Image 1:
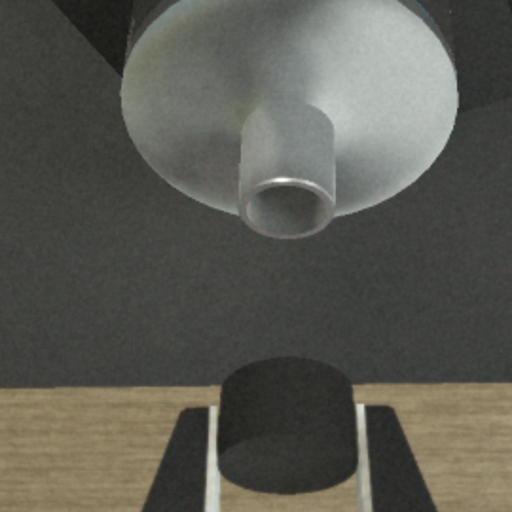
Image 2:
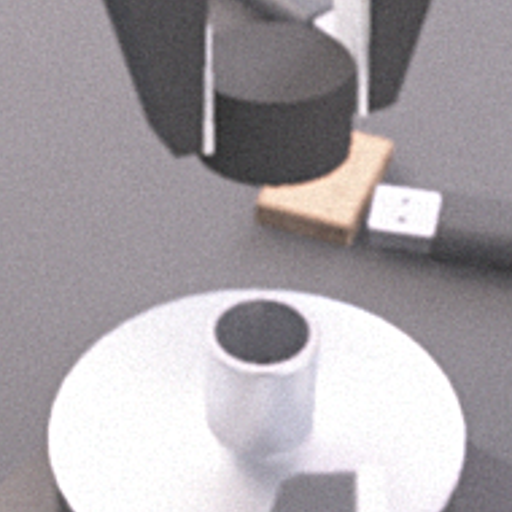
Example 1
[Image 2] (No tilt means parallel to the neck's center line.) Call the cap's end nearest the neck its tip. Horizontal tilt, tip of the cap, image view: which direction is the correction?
Left

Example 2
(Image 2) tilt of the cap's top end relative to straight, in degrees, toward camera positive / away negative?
-7°

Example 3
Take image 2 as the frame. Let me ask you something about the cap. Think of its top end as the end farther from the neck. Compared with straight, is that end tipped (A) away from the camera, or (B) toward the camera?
A

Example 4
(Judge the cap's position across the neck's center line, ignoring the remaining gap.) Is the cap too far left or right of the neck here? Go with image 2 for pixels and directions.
right

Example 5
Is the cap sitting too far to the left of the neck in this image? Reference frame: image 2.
No
